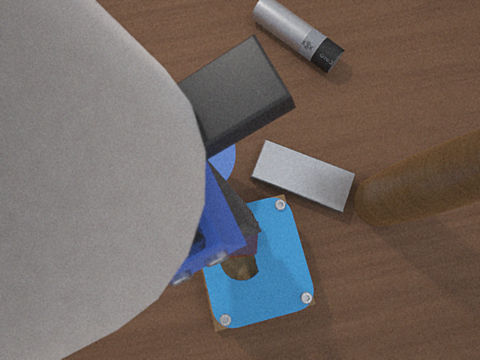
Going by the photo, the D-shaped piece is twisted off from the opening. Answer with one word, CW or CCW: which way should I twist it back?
CCW

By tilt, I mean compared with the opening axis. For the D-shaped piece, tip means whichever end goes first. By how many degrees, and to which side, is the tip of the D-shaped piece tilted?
18° to the right

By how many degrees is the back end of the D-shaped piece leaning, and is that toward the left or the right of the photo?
18°, toward the left.

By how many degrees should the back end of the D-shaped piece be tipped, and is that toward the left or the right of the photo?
18°, toward the right.

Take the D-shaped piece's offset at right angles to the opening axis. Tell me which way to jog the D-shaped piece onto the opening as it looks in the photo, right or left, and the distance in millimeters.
Left, 3 millimeters

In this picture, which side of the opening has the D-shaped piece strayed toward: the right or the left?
It has strayed toward the right.

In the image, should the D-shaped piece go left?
Yes

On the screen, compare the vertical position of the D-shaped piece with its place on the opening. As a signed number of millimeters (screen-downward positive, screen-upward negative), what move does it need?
+11 mm

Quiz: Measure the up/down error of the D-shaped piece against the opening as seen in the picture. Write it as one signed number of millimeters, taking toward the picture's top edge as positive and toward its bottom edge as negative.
+11 mm
